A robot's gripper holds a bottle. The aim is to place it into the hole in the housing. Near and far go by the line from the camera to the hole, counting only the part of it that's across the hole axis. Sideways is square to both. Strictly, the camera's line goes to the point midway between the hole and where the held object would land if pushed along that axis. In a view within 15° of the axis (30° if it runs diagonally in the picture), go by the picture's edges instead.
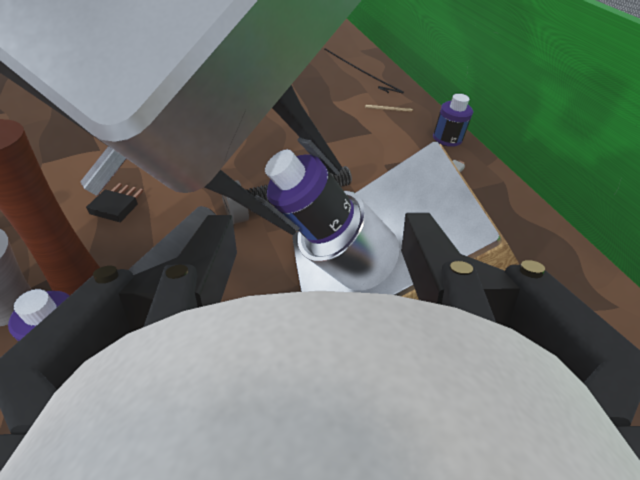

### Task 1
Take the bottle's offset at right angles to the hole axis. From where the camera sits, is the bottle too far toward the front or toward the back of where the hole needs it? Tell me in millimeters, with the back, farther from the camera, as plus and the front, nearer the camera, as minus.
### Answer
-8 mm
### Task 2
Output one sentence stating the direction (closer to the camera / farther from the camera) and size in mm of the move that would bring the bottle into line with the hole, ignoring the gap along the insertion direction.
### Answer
Move it 8 mm farther from the camera.
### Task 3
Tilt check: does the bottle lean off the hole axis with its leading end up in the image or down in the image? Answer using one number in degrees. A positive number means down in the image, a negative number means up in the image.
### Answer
5
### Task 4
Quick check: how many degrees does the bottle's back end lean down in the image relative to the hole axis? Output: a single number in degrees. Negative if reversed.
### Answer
-5
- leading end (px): [329, 220]
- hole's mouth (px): [329, 224]
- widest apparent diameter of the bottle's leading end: 52 px
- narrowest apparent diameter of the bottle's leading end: 34 px
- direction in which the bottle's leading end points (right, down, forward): [0.51, 0.53, 0.68]
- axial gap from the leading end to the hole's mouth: 9 mm
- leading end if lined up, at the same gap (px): [321, 217]
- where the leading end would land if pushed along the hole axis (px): [337, 227]
